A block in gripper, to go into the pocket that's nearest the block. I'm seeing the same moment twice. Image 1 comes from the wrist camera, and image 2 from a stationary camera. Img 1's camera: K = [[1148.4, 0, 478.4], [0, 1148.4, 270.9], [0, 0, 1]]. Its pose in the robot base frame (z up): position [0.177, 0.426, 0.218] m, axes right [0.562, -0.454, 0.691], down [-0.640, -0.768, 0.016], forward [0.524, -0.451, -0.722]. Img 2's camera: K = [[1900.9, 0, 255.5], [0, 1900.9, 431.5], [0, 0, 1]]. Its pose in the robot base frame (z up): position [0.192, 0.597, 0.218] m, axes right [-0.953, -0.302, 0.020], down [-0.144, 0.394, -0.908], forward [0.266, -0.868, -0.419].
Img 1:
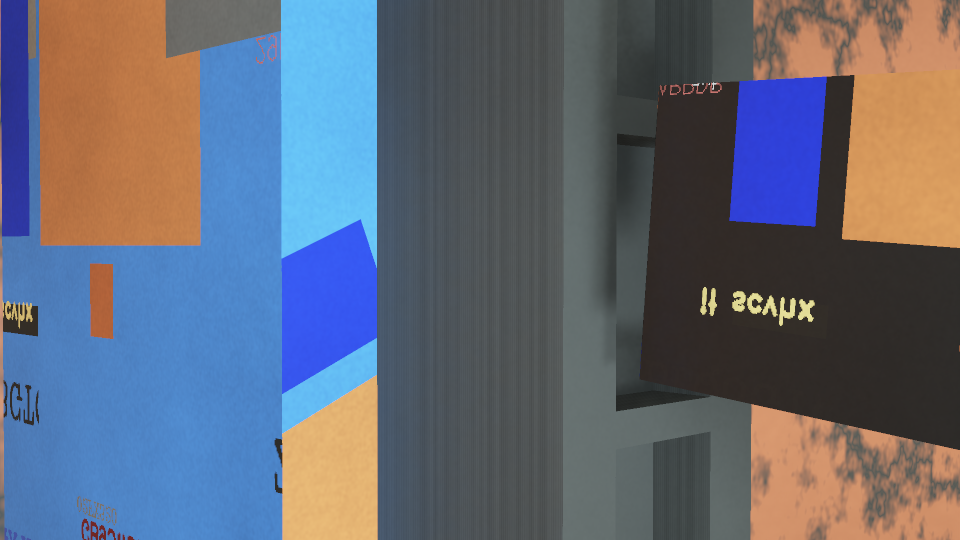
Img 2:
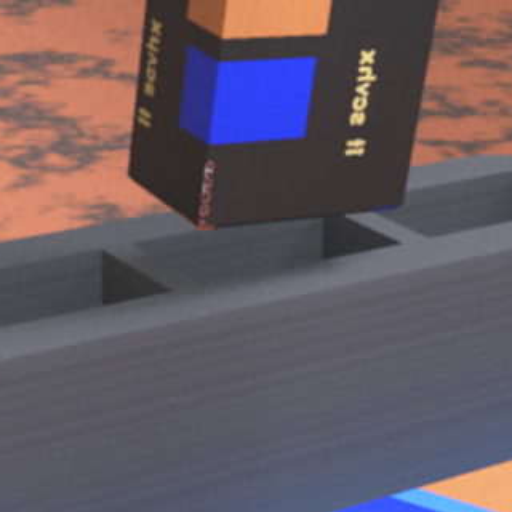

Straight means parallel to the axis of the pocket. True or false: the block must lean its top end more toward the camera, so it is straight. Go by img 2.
False

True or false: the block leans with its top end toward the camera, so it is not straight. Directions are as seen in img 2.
True

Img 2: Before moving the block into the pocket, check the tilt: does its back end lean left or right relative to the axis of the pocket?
right

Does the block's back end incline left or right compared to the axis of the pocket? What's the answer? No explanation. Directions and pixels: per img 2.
right

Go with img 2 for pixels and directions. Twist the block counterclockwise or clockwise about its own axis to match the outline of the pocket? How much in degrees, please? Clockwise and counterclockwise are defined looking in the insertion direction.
counterclockwise, 0.8°

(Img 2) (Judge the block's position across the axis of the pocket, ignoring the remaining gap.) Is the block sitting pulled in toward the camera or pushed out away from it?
Pulled in toward the camera, 7 mm.

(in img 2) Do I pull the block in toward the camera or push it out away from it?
Push it out away from the camera, 7 mm.
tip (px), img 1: [700, 235]
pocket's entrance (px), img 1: [666, 271]
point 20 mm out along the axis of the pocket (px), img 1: [804, 274]
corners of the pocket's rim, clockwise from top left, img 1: [616, 133], [711, 143], [710, 396], [615, 411]
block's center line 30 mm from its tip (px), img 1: [932, 254]
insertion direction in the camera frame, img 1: [-0.69, -0.02, 0.72]
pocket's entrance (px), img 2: [267, 243]
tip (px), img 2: [265, 196]
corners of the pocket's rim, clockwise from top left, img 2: [129, 243], [324, 206], [403, 243], [203, 285]
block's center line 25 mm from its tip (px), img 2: [290, 19]
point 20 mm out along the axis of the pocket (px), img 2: [270, 107]
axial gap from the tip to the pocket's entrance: 9 mm
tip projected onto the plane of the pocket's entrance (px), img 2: [263, 260]
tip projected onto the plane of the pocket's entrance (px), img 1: [637, 235]

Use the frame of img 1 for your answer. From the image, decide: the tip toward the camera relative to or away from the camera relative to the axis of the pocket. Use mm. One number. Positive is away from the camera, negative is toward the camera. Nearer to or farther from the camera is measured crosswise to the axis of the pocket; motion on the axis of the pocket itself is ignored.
-6

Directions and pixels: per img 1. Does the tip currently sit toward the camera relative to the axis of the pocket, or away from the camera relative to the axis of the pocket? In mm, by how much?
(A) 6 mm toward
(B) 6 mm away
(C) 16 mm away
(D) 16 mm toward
A

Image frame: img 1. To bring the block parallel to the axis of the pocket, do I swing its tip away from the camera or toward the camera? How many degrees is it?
toward, 5.6°

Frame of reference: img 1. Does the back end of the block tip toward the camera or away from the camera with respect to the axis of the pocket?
toward
